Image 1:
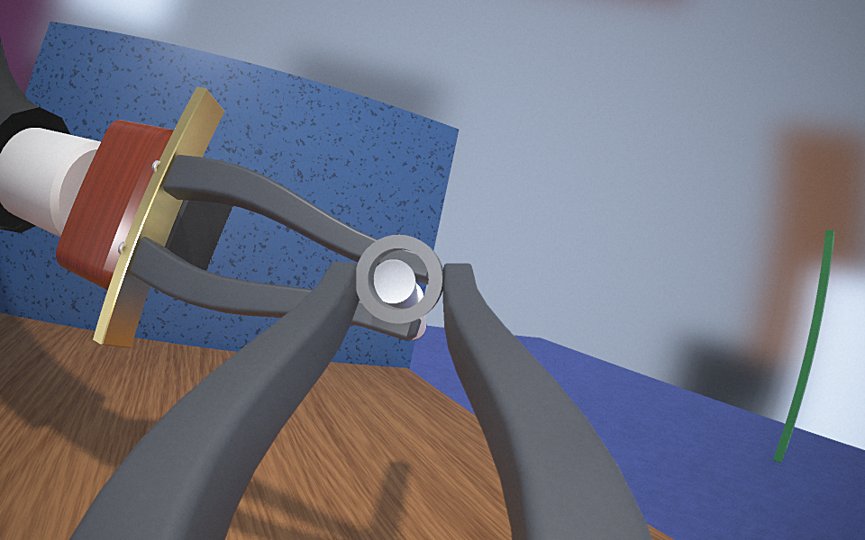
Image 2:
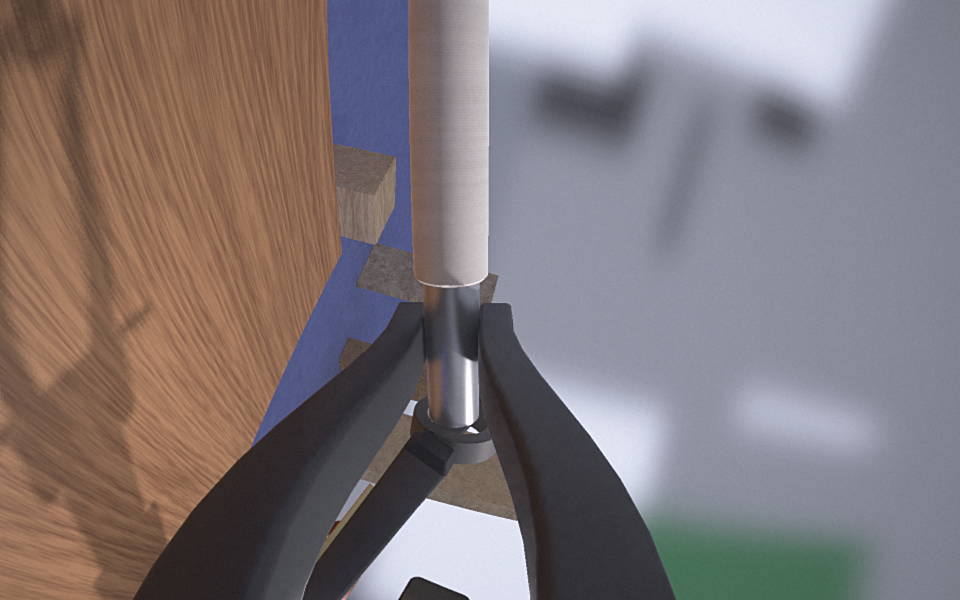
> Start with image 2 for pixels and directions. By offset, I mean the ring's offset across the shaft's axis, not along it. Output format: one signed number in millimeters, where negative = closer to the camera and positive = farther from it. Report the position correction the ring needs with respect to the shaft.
-2.5
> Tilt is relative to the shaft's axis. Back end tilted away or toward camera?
toward
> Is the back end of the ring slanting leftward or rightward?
It slants leftward.
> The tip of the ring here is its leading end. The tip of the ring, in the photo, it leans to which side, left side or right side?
right
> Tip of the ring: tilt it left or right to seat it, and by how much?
Left by 12°
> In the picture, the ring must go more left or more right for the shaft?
More left
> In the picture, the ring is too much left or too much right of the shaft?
Too much right
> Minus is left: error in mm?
1.1 mm
